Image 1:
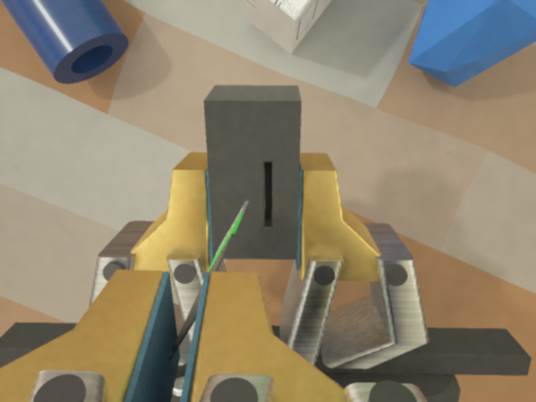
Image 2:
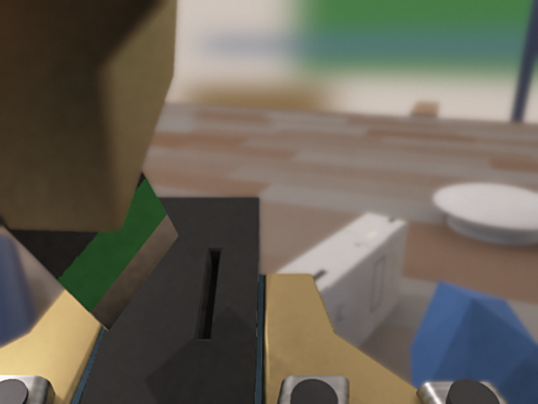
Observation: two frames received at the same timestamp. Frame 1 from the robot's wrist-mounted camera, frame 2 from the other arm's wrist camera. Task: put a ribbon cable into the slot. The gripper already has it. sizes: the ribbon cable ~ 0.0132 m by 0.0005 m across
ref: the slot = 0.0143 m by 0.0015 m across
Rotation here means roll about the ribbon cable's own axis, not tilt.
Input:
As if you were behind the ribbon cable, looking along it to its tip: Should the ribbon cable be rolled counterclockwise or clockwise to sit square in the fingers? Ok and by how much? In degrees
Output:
counterclockwise, 25 deg
